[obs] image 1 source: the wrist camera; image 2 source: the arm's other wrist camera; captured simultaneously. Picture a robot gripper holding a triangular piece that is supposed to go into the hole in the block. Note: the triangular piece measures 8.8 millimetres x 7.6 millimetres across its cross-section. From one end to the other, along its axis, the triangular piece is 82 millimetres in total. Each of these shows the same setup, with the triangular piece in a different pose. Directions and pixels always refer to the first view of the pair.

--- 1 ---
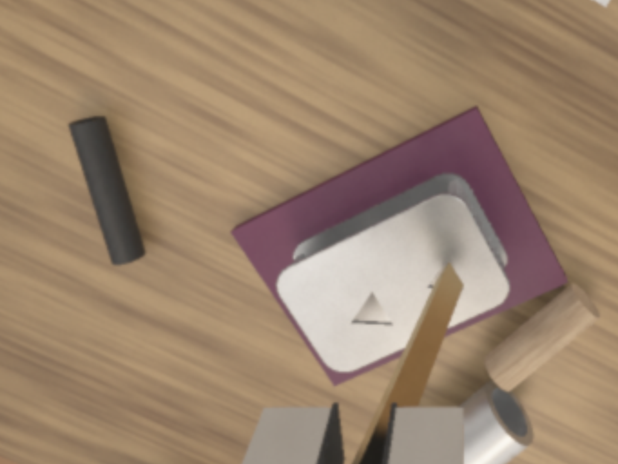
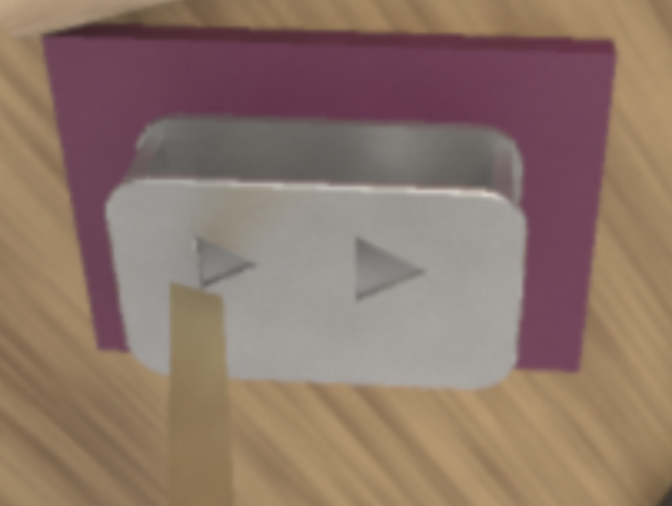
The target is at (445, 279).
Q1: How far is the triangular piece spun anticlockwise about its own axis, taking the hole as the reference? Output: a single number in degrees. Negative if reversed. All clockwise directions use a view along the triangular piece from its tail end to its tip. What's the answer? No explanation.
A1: 3

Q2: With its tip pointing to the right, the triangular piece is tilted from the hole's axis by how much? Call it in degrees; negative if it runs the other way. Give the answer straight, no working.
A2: 12

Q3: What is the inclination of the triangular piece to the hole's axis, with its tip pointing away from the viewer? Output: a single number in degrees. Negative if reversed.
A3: -7

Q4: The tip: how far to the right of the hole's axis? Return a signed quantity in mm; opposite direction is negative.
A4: 1.1

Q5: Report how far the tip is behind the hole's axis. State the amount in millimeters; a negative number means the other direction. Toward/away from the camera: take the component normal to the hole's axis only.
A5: -4.4

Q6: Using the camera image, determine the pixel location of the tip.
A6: (449, 275)

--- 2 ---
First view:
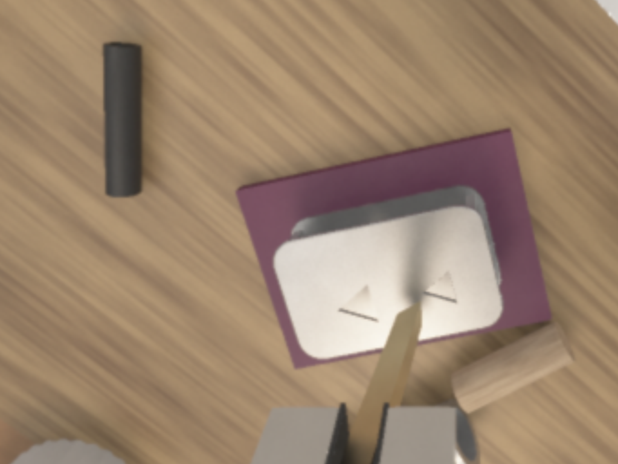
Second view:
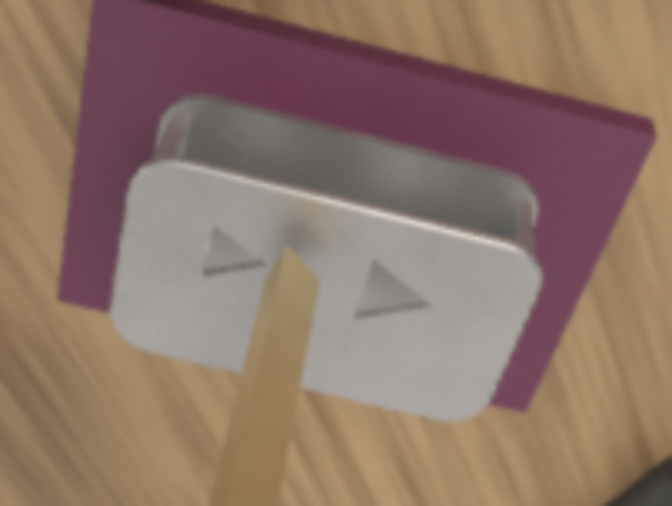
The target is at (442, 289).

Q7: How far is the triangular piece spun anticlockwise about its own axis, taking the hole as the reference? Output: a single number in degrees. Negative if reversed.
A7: -13

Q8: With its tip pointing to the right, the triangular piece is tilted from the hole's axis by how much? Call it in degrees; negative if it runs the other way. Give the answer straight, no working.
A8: 3

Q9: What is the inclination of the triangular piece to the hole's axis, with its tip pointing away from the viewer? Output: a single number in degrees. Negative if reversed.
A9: 5

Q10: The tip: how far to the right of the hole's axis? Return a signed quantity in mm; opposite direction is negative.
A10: -7.7

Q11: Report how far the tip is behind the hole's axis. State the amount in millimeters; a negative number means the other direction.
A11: 7.5

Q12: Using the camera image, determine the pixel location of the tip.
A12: (413, 313)
